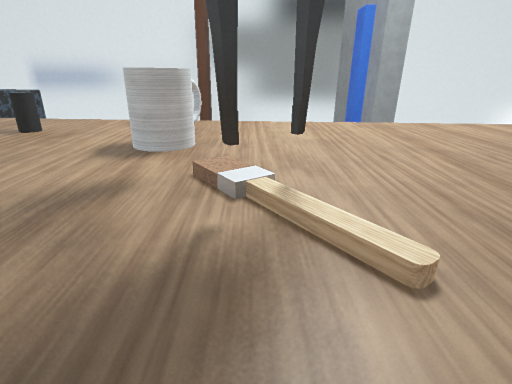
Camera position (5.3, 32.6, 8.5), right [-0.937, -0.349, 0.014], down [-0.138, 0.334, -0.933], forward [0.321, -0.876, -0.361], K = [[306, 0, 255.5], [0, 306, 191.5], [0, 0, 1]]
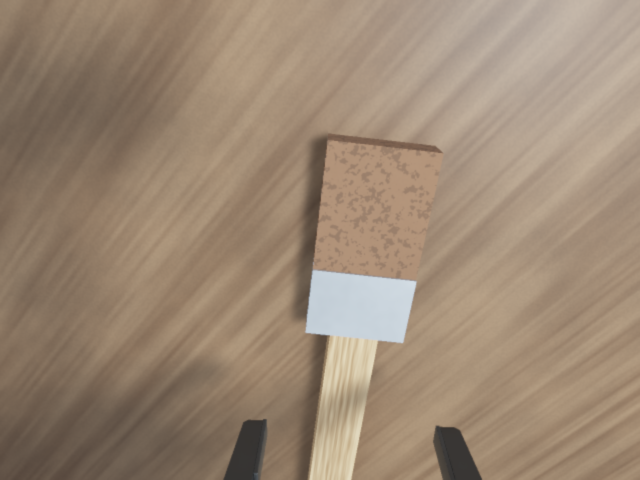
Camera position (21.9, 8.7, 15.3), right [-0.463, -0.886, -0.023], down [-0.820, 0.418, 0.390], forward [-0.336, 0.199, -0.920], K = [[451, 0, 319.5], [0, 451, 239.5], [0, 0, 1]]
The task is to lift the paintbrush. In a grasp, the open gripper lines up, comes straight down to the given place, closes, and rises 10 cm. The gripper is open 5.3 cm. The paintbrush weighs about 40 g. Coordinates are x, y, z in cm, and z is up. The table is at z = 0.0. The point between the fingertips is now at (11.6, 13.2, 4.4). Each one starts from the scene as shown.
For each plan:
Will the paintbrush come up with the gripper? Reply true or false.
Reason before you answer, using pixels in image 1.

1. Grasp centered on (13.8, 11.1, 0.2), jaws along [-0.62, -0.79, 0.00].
Open fingertips: (217, 189) and (275, 178)
Their height above the table: 0.2 cm
Way in: clear.
The fingers overlap it by 1.1 cm from their tips.
Width at the pads: 3.6 cm
Once gripped, the pads press on it head-on.
Weight: about 40 g
Center of mass: (266, 191), 3.0 cm horizontally from the middle of where it's gripped
The pads can hold that.
Answer: true

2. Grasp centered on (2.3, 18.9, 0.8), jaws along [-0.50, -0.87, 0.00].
Open fingertips: (392, 282) and (445, 240)
Their height above the table: 0.8 cm
Way in: clear.
The fingers overlap it by 0.4 cm from their tips.
Width at the pads: 1.7 cm
Once gripped, the pads press on it head-on.
Weight: about 40 g
Center of mass: (266, 191), 11.0 cm horizontally from the middle of where it's gripped
The pads can hold that.
Answer: true

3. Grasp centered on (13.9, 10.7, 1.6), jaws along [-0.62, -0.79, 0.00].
Open fingertips: (219, 171) and (276, 162)
Their height above the table: 1.6 cm
Way in: clear.
Between the pads: nothing. They close 0.3 cm short of it.
Answer: false

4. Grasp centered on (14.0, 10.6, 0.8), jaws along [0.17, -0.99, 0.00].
Open fingertips: (240, 185) and (254, 166)
Their height above the table: 0.8 cm
Way in: a finger hits the paintbrush at (245, 180).
Answer: false

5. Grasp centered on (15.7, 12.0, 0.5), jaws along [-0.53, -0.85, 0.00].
Open fingertips: (191, 187) and (248, 175)
Their height above the table: 0.5 cm
Way in: a finger hits the paintbrush at (250, 166).
Answer: false

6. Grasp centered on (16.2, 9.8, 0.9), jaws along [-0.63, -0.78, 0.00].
Open fingertips: (199, 172) and (255, 164)
Their height above the table: 0.9 cm
Way in: clear.
The fingers overlap it by 0.3 cm from their tips.
Width at the pads: 3.6 cm
Once gripped, the pads press on it head-on.
Weight: about 40 g
Center of mass: (266, 191), 5.6 cm horizontally from the middle of where it's gripped
The pads can hold that.
Answer: true

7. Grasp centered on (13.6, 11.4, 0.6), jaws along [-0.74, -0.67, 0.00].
Open fingertips: (216, 184) and (279, 177)
Their height above the table: 0.6 cm
Way in: clear.
The fingers overlap it by 0.7 cm from their tips.
Width at the pads: 3.8 cm
Once gripped, the pads press on it about 10° from head-on.
Weight: about 40 g
Center of mass: (266, 191), 2.6 cm horizontally from the middle of where it's gripped
The pads can hold that.
Answer: true

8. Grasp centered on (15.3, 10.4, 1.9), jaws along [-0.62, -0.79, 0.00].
Open fingertips: (204, 164) and (261, 156)
Their height above the table: 1.9 cm
Way in: clear.
Between the pads: nothing. They close 0.7 cm short of it.
Answer: false
